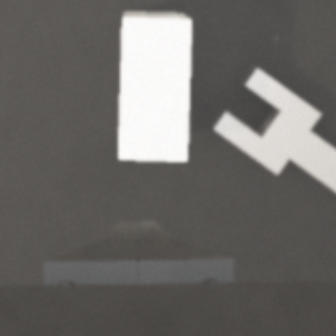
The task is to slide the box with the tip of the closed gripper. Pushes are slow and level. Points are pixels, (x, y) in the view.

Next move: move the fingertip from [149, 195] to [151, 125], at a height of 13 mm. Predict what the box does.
It slides along with almost no turn.
